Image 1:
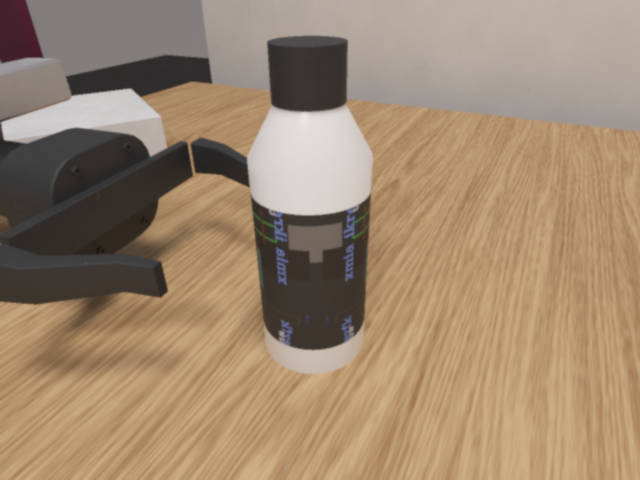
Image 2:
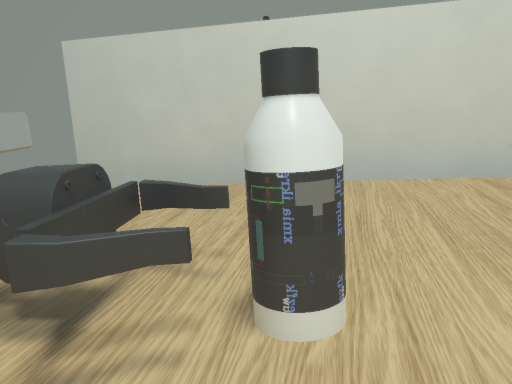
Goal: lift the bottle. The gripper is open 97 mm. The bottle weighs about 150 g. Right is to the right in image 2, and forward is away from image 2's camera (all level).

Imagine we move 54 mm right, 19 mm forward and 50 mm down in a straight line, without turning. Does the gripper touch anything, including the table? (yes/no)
yes
